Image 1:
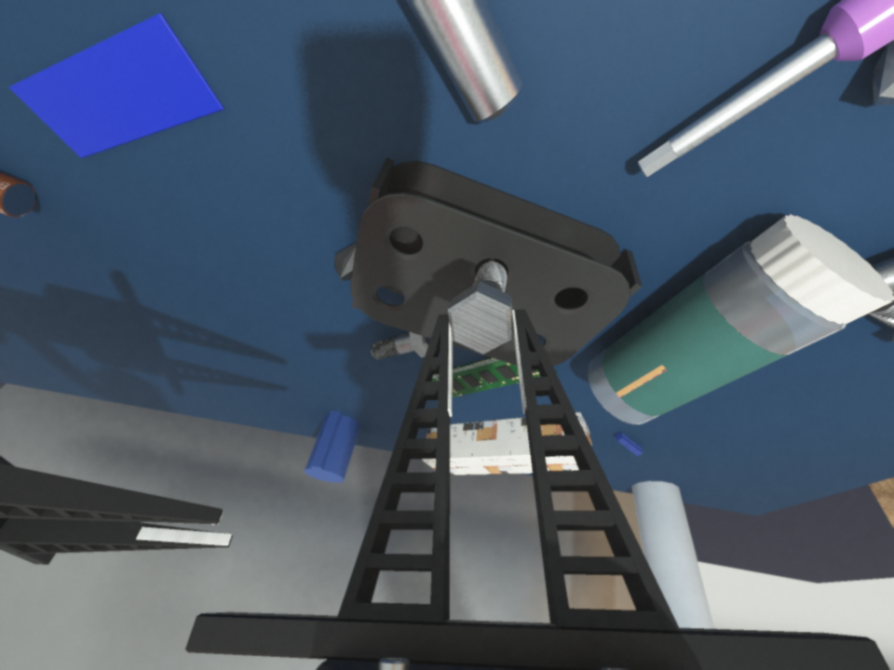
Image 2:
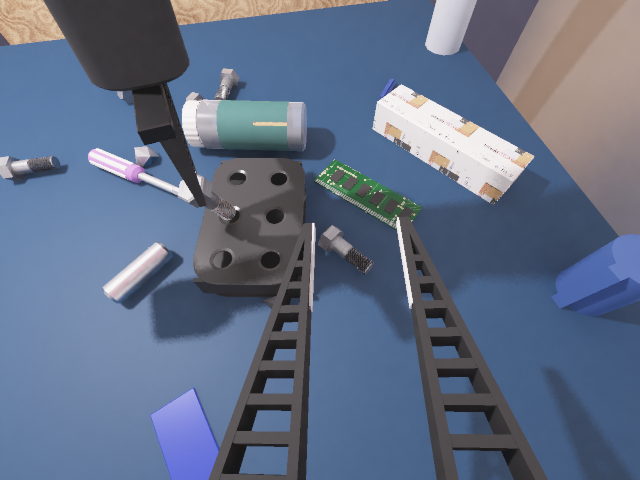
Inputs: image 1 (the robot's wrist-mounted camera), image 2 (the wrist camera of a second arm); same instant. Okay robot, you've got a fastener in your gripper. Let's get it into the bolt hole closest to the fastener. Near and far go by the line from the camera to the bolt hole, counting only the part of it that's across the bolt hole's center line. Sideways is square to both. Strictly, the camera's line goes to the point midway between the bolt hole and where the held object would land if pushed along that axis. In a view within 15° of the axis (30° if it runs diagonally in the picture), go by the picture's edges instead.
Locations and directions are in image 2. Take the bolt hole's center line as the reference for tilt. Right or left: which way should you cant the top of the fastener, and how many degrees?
Right, 21 degrees

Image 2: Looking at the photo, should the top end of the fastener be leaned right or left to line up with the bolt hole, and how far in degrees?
Right, 21°
